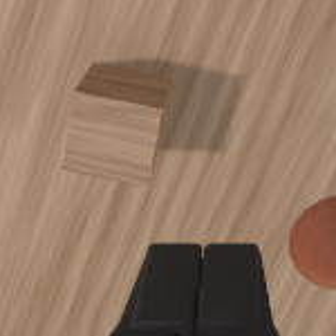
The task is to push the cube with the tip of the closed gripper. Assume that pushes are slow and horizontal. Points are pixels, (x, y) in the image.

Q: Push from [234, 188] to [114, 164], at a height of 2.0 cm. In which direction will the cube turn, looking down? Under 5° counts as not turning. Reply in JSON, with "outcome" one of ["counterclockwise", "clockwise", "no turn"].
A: {"outcome": "clockwise"}
